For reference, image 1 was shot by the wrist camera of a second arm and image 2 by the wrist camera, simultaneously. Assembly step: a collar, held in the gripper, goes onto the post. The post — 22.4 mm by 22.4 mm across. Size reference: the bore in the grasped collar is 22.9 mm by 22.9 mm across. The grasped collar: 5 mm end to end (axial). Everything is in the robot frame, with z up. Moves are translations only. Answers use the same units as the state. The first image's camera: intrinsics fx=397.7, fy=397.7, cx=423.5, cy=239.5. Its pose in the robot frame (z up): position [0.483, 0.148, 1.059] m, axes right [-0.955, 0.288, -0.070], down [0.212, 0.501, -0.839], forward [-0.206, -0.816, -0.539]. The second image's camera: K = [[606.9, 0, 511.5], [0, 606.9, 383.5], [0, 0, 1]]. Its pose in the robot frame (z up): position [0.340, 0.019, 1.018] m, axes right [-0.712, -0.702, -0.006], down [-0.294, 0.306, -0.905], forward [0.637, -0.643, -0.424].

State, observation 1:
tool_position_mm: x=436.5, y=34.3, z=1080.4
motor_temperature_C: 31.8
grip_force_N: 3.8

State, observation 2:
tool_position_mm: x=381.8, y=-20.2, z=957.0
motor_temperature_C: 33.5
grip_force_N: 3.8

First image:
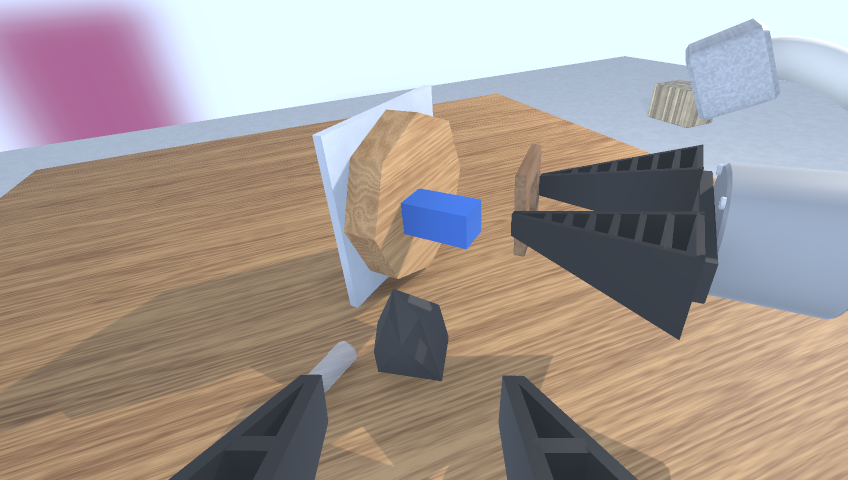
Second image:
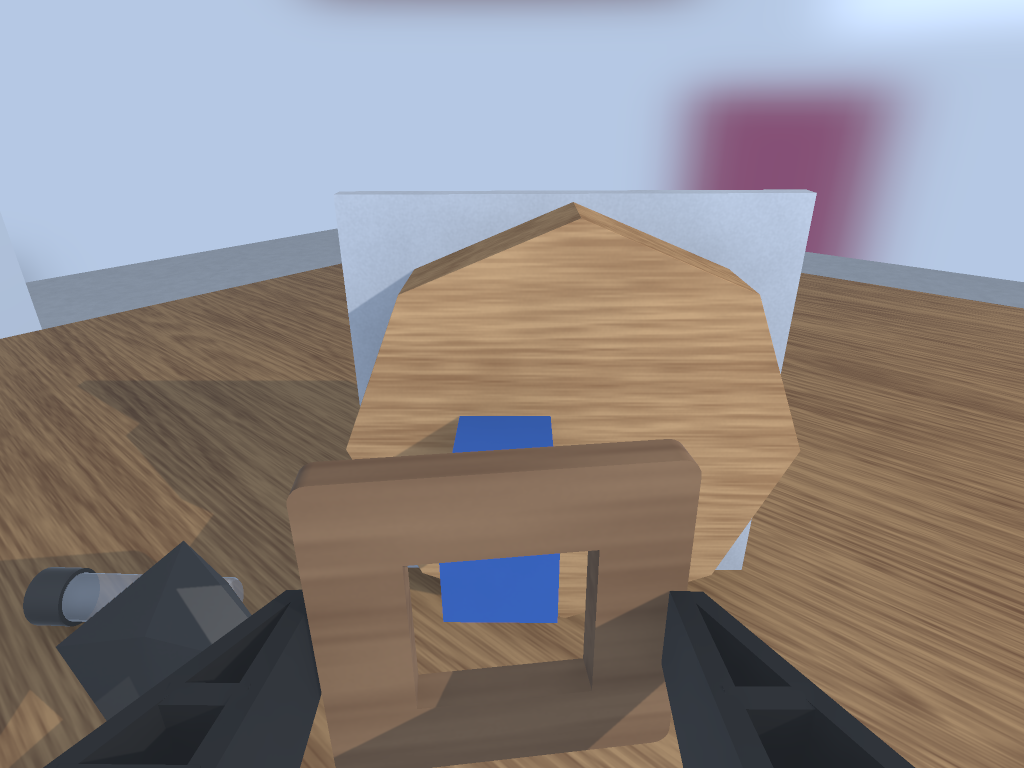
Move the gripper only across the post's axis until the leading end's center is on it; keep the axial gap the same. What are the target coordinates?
x=382.8, y=-19.3, z=935.1
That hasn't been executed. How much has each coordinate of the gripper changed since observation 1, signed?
x=-54.7, y=-54.5, z=-123.4
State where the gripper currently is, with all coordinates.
x=381.8, y=-20.2, z=957.0
